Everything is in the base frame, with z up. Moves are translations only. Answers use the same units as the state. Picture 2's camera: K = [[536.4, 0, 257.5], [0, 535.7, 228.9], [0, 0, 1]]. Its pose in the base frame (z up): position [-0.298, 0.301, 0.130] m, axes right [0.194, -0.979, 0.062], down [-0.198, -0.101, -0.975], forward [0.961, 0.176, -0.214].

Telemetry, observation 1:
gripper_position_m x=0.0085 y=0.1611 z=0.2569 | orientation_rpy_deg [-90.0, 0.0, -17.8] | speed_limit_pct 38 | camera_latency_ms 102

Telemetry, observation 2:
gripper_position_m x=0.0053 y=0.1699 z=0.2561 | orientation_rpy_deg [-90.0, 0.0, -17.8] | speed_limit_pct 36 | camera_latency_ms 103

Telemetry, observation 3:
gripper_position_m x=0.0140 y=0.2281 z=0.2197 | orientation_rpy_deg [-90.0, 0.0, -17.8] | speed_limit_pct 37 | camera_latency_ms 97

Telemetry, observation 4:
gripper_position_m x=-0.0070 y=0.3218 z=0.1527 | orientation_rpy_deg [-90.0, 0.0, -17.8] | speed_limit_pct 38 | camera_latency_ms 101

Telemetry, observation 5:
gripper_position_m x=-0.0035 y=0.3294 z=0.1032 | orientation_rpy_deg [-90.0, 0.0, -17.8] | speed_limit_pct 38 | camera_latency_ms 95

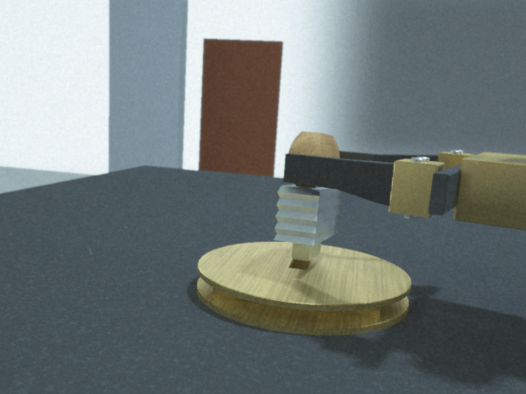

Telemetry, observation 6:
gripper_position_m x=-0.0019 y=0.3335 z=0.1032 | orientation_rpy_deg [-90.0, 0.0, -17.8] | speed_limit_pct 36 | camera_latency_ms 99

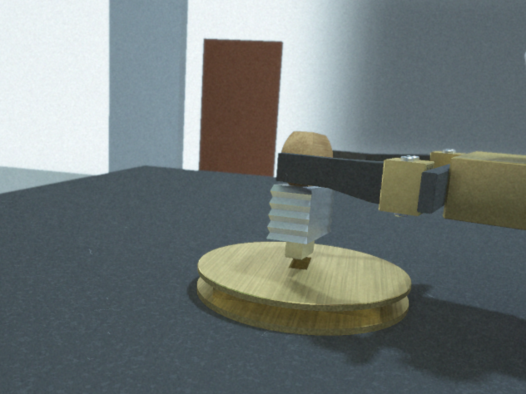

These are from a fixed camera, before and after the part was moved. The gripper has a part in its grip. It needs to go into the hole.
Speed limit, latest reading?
36%

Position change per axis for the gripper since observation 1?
x=-0.0104 y=0.1724 z=-0.1537
